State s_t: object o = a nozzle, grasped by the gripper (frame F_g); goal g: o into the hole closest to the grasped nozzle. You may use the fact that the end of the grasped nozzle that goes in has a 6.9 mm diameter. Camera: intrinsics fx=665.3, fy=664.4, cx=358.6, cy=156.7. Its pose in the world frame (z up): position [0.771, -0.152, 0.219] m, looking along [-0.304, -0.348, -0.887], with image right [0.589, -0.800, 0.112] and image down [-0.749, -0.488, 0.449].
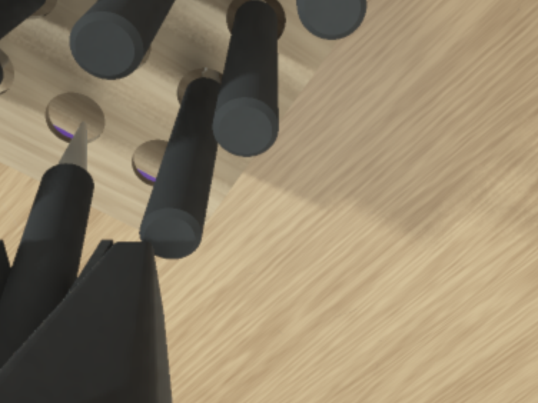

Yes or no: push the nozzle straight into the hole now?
No. Tilt the nozzle's rear end 8° left, pivoting on its tip. Shift the nozzle 2.7 mm left. Then slide it straight in.
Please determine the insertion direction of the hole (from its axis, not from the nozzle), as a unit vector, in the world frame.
[0.00, 0.00, -1.00]
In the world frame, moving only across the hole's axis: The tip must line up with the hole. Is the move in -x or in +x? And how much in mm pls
1.6 mm -x
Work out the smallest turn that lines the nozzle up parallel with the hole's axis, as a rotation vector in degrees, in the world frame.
[-7, -4, 0]
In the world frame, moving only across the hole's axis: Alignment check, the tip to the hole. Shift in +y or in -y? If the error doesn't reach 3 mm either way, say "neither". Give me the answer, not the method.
neither
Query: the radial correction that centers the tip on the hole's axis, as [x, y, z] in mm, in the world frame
[-1.6, 2.2, 0.0]
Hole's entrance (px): (75, 119)
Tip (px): (83, 124)
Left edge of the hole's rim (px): (45, 120)
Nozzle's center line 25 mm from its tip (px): (70, 174)
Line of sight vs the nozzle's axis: 25°
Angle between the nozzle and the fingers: 14°
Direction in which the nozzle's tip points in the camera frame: [-0.25, -0.45, 0.86]
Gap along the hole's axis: 3.3 mm
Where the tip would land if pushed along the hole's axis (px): (87, 118)
